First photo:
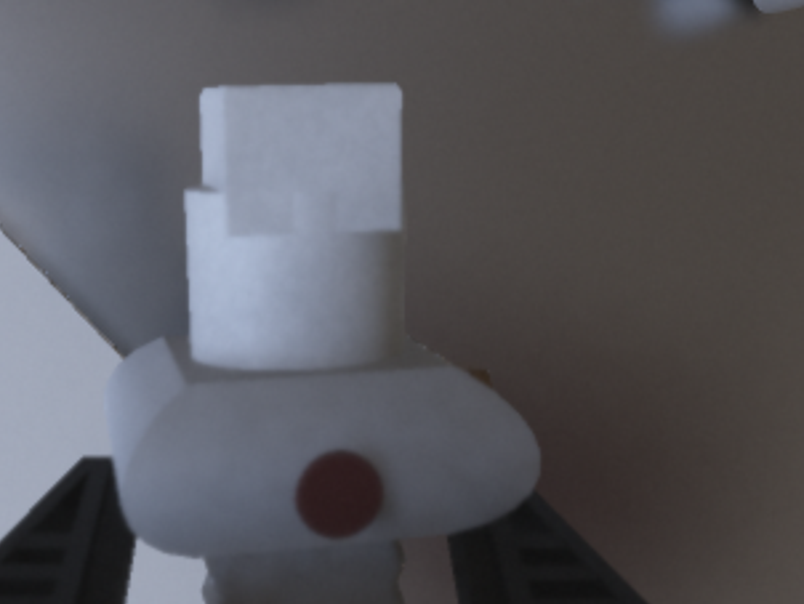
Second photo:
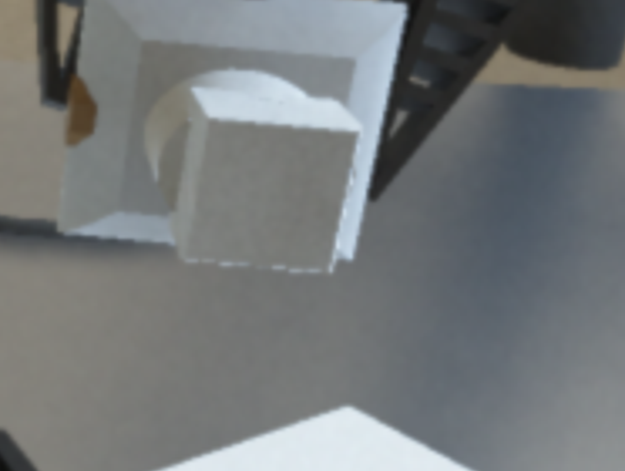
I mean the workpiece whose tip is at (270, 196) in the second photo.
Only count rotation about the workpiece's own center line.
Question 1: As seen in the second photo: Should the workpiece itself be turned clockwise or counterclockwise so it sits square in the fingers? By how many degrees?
clockwise, 12°
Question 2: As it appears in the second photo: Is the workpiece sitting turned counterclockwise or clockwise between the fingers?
counterclockwise
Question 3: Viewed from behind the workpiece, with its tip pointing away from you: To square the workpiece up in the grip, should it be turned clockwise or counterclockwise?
counterclockwise
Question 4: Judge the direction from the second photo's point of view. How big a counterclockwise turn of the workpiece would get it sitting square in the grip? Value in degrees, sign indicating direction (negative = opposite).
-12
